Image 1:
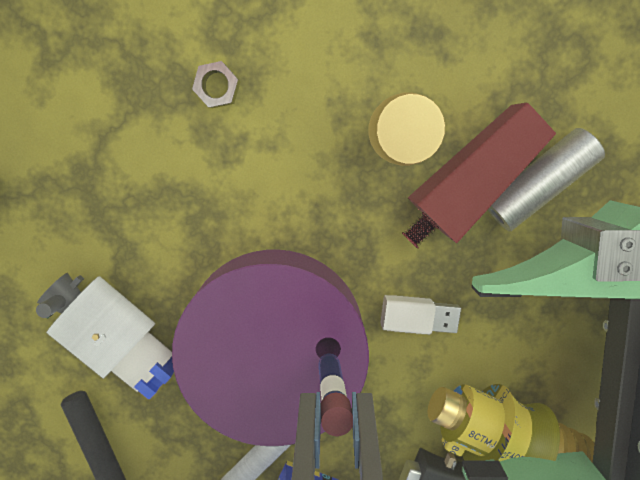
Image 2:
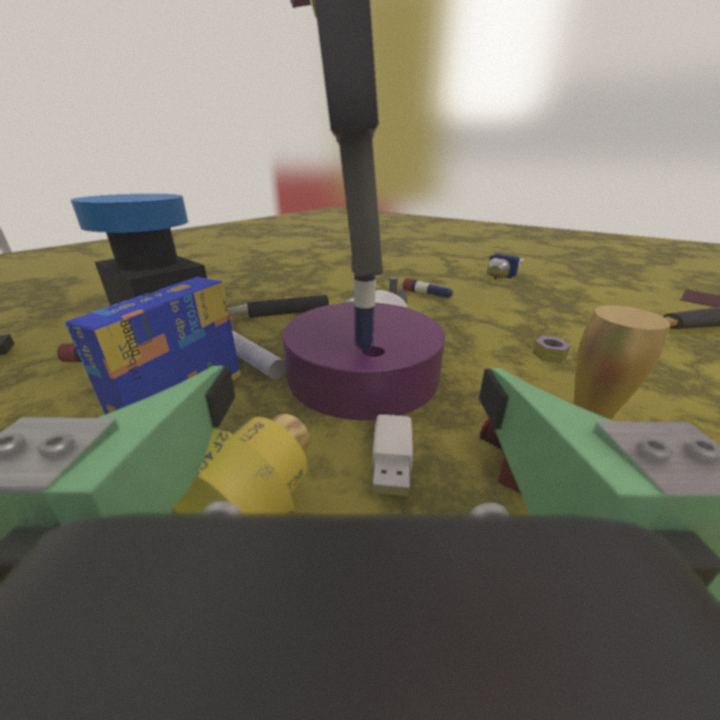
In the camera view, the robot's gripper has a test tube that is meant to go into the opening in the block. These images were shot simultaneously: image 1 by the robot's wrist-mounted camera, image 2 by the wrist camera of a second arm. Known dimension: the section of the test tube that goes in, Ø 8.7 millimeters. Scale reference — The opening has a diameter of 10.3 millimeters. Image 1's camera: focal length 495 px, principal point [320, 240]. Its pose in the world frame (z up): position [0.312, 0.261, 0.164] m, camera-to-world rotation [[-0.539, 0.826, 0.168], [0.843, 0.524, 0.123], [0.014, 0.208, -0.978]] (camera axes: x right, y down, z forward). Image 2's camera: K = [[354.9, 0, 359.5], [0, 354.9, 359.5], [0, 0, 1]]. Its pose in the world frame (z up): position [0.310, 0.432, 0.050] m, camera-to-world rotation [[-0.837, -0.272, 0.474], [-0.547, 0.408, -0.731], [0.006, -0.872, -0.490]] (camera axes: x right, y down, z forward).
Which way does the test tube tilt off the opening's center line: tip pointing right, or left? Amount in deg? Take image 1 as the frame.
2° left
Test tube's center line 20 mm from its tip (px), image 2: [364, 307]
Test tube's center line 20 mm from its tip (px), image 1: [332, 384]
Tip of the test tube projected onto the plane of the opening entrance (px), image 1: [328, 359]
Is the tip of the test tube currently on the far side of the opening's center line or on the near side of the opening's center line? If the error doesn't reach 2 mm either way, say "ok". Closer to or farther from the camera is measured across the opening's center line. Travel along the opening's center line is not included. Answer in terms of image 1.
Far side
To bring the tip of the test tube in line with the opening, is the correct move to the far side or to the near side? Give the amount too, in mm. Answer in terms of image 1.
4 mm to the near side
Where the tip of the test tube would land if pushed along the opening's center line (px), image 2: [363, 351]
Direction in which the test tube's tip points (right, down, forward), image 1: [-0.05, -0.21, 0.98]
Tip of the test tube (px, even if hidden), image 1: [328, 359]
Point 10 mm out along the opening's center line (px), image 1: [328, 360]
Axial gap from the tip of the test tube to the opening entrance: 1 mm
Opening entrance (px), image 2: [373, 351]
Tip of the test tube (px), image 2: [363, 349]
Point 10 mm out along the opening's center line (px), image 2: [374, 330]
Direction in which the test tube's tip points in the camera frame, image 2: [-0.01, 0.85, 0.52]
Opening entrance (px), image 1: [328, 349]
